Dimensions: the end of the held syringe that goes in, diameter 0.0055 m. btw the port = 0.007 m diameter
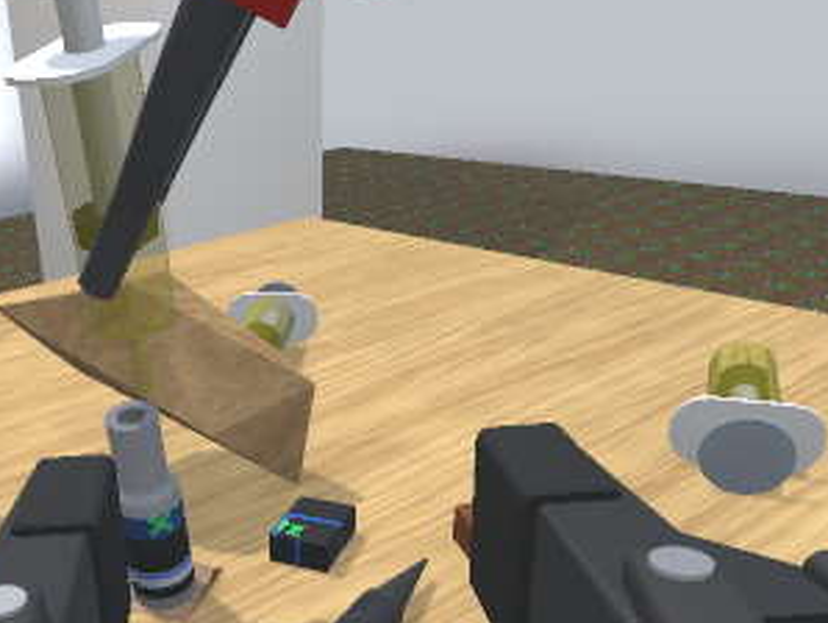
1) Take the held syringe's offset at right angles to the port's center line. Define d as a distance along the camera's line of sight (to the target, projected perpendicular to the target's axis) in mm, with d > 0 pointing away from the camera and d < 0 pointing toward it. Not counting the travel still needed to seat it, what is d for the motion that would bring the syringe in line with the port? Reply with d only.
-8.2
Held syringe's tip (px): (146, 391)
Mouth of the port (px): (131, 415)
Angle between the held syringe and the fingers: 32 degrees
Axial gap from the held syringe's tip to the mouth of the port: 0.9 mm
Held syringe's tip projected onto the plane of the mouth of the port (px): (147, 394)
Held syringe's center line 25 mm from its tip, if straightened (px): (129, 298)
